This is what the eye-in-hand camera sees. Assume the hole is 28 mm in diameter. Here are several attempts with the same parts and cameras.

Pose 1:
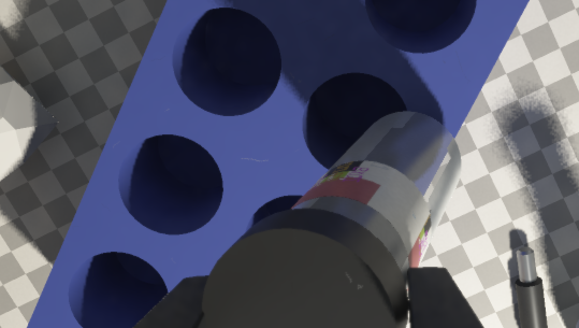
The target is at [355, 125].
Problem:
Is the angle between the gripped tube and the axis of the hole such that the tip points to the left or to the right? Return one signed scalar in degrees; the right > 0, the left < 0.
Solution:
12.1

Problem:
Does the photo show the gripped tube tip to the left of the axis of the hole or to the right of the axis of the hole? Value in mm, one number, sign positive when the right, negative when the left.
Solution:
14

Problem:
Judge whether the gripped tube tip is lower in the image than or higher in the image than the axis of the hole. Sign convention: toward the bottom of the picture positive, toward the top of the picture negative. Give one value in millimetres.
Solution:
8

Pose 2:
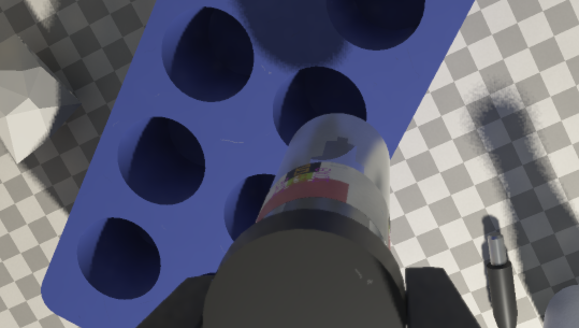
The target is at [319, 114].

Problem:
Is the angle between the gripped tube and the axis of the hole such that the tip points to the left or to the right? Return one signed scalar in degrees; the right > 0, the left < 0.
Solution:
-7.7

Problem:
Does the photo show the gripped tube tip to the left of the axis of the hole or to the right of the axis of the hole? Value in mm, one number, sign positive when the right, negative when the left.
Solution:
11

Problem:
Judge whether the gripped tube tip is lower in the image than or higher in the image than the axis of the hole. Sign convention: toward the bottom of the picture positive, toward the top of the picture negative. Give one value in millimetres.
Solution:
6

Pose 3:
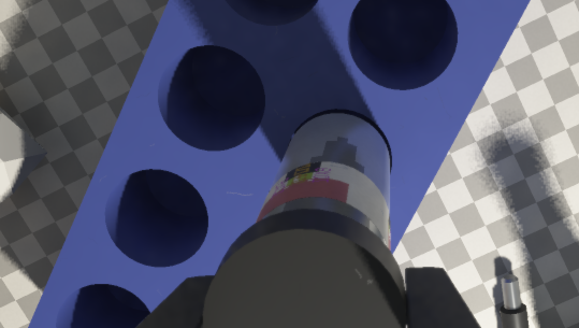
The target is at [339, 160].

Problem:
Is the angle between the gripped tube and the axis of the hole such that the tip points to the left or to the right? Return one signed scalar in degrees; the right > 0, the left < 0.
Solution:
0.0

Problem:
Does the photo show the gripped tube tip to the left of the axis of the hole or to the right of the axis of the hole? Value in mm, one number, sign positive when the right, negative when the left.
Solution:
0

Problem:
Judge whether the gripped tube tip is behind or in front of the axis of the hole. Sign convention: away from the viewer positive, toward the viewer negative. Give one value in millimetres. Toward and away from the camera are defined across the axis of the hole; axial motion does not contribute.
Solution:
0

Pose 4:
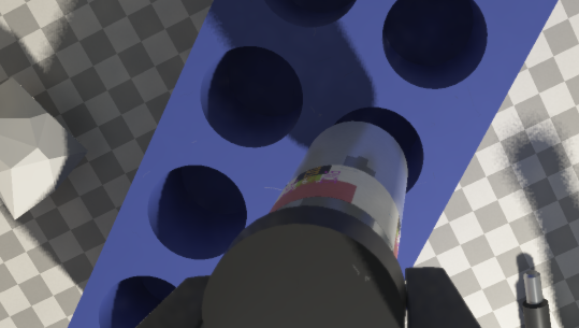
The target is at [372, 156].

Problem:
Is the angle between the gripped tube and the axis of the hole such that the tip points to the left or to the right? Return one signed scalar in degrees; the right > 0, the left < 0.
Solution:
3.0

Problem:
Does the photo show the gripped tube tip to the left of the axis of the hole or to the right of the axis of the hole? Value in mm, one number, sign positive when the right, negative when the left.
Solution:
-4

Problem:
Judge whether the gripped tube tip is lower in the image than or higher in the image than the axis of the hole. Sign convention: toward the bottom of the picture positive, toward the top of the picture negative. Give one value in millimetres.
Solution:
0

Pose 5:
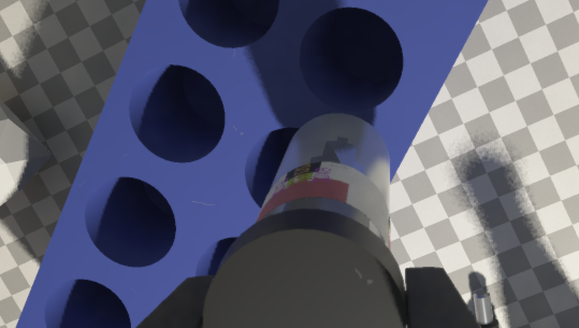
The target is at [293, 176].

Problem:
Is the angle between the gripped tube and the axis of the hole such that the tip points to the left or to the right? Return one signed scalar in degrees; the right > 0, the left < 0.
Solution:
-8.1

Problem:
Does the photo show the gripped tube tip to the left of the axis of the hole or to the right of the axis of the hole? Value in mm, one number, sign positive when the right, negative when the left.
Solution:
15

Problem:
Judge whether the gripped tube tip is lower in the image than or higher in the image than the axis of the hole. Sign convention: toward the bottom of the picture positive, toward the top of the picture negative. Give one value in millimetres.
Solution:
-8

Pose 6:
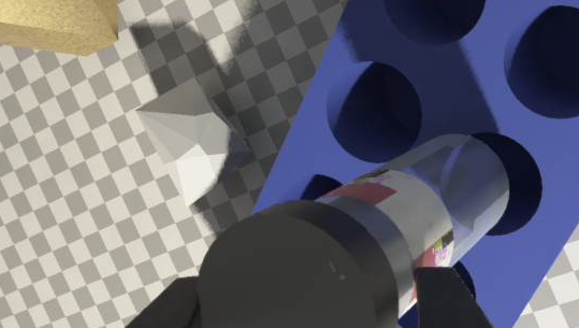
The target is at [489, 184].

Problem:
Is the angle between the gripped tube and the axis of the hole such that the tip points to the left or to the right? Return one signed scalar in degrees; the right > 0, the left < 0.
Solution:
0.1

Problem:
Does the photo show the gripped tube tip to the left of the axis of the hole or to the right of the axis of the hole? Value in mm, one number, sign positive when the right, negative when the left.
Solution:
-6

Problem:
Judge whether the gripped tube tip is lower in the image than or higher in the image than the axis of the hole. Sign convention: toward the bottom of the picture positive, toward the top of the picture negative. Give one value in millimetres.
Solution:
-1
